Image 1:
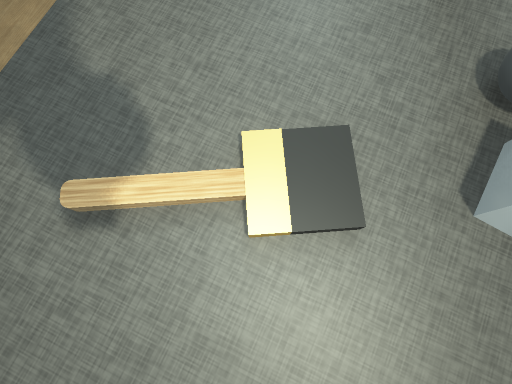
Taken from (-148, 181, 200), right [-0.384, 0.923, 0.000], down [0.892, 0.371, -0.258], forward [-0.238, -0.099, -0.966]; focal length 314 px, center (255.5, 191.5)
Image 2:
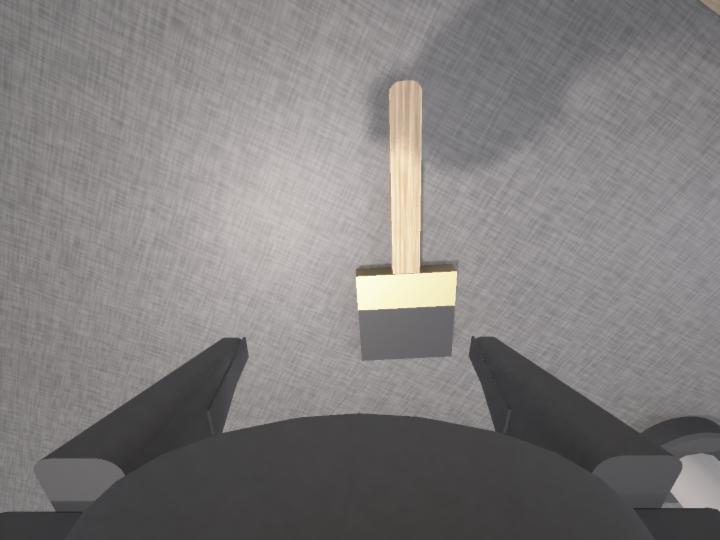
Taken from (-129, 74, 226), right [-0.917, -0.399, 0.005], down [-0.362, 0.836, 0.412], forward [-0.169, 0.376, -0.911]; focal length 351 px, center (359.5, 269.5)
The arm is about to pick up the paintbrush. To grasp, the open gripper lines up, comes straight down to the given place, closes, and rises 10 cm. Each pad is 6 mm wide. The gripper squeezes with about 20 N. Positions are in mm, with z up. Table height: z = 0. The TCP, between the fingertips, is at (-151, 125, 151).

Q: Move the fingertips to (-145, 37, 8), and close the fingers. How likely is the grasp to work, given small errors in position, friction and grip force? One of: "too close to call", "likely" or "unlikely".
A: unlikely

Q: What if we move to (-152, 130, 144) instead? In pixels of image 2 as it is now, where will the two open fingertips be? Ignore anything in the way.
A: (251, 346) and (455, 345)

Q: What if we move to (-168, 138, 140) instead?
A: (296, 375) and (484, 374)
